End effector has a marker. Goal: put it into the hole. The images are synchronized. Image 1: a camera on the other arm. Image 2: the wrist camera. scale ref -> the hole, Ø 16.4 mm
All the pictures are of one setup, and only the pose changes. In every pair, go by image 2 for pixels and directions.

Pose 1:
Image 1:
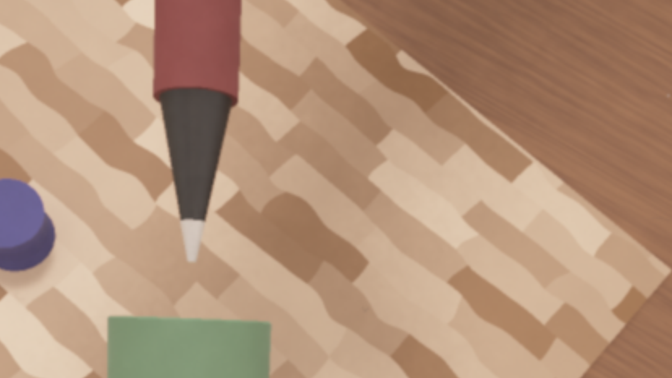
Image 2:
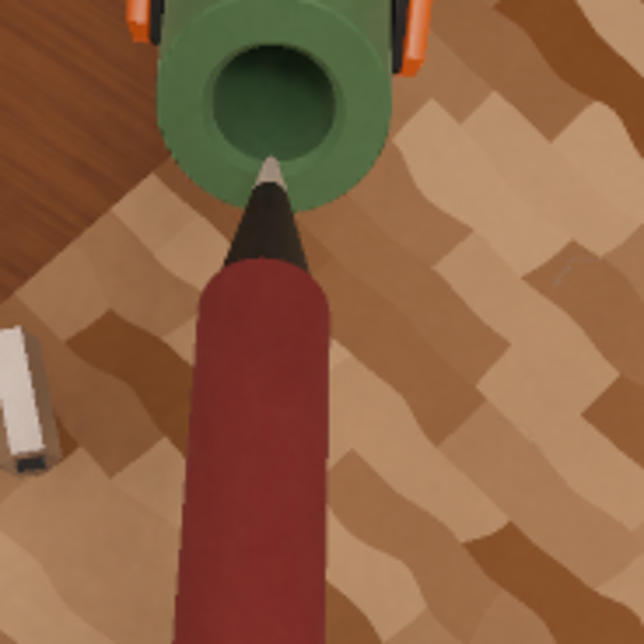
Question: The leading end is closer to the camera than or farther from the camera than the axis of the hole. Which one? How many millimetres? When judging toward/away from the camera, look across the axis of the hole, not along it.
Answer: 0.0 mm
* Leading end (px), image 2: [271, 162]
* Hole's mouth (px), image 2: [273, 111]

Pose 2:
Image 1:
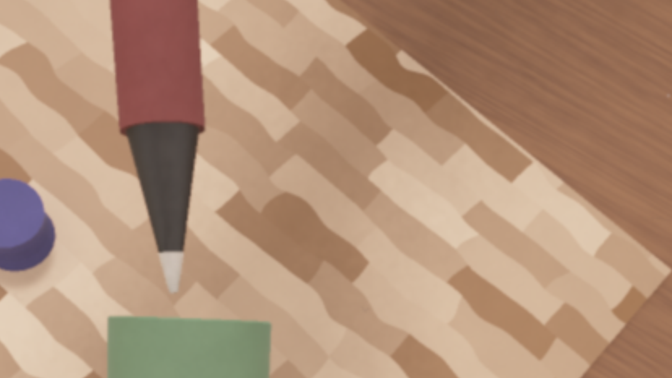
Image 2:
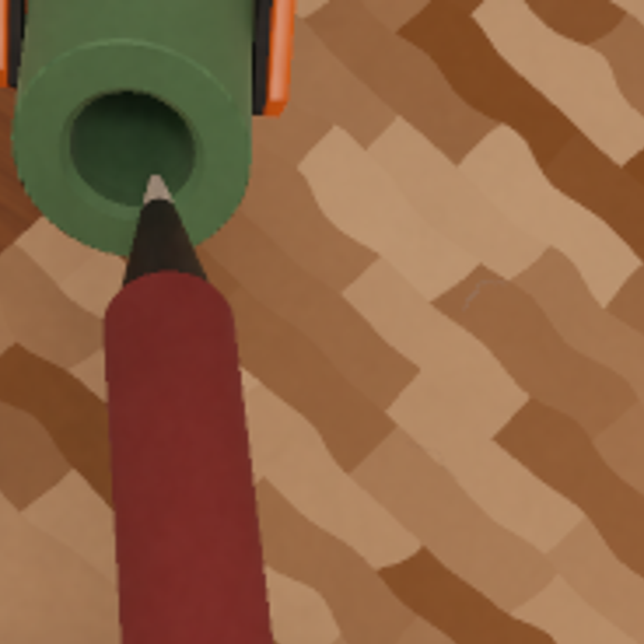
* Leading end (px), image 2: [155, 180]
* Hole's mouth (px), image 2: [132, 156]

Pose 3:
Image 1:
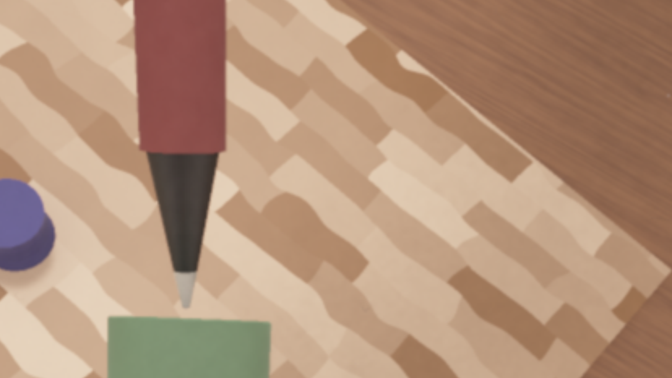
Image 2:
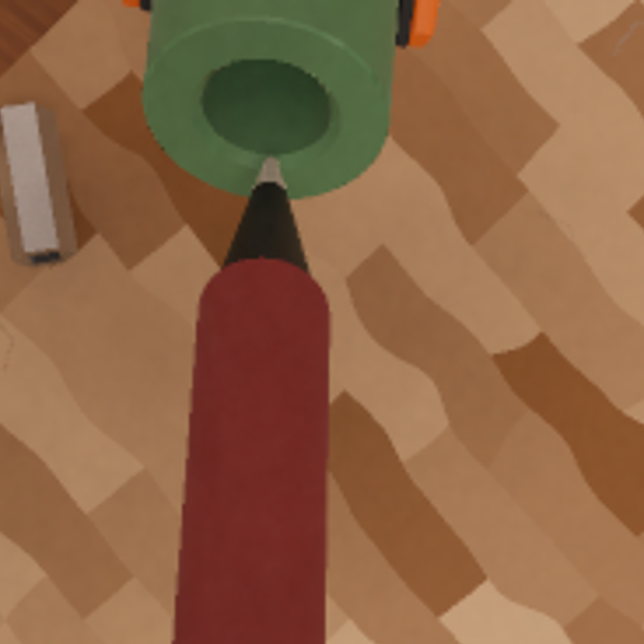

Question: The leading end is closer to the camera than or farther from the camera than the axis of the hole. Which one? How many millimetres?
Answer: 5.3 mm farther
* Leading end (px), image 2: [271, 162]
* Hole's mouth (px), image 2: [266, 116]

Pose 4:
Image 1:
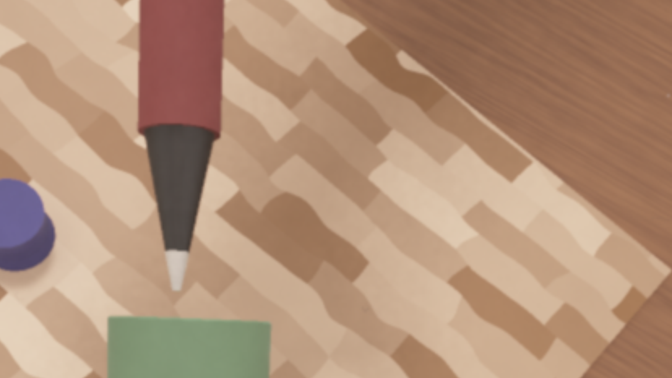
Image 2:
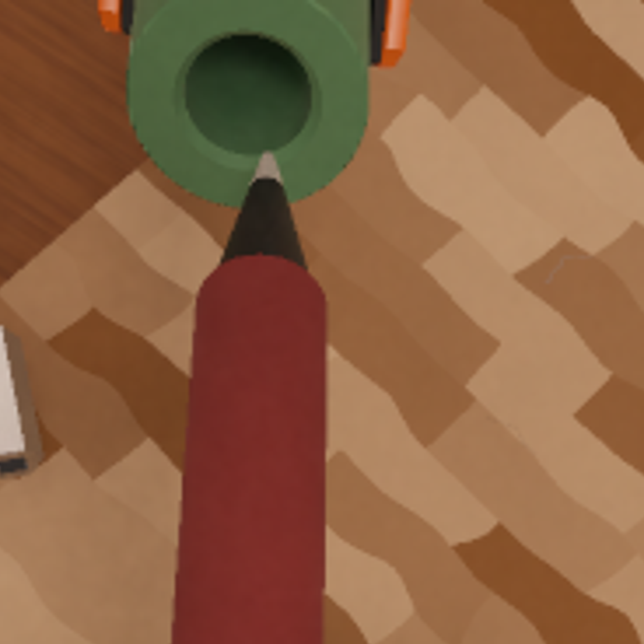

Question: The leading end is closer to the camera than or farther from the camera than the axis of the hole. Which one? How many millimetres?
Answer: 3.7 mm farther
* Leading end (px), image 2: [268, 157]
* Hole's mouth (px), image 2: [247, 103]

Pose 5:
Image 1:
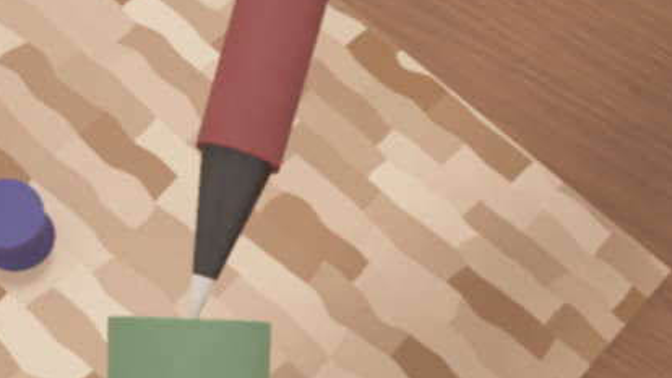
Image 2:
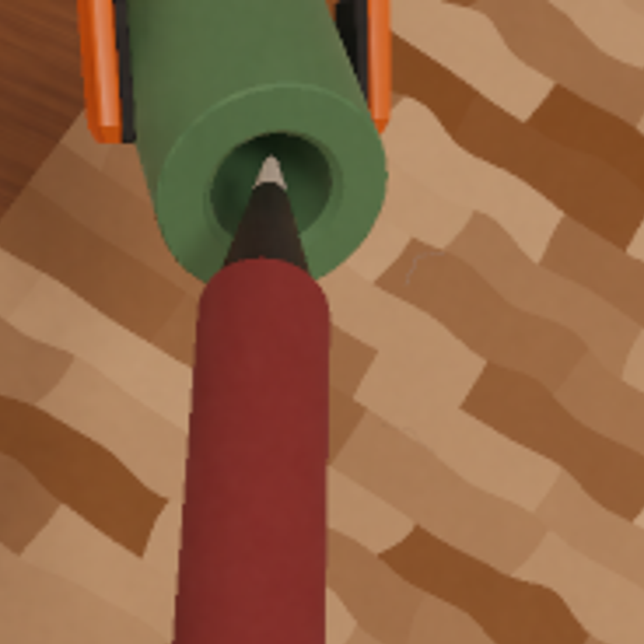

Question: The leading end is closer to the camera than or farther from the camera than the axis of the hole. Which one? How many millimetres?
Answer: 5.2 mm closer
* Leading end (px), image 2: [271, 162]
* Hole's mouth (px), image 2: [273, 197]

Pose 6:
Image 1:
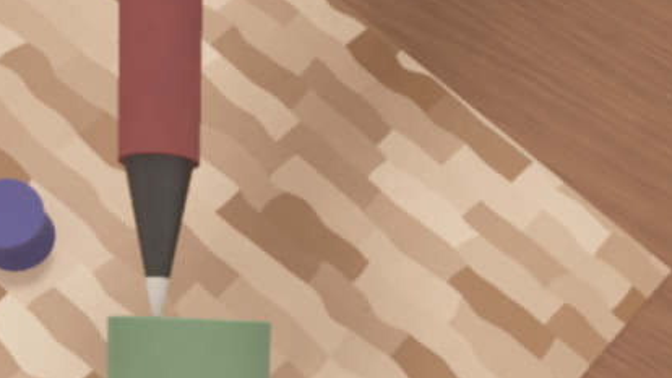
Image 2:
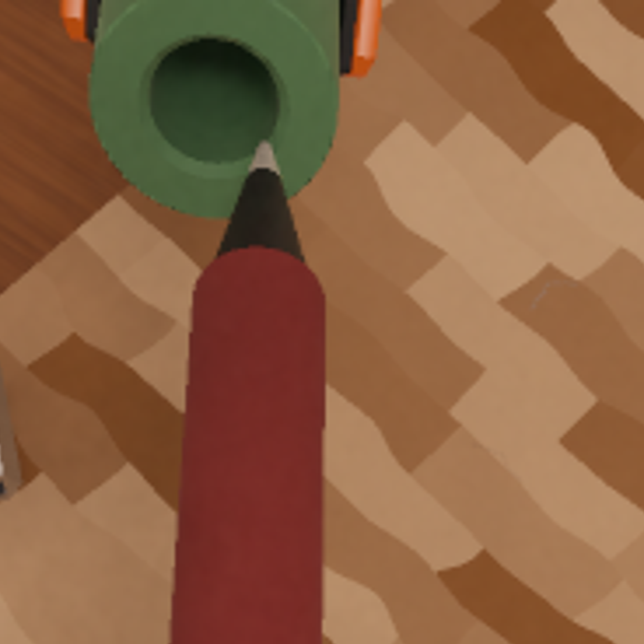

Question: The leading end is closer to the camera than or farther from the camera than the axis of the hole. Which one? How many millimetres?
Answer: 4.2 mm farther
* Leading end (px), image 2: [265, 147]
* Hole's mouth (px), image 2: [213, 109]
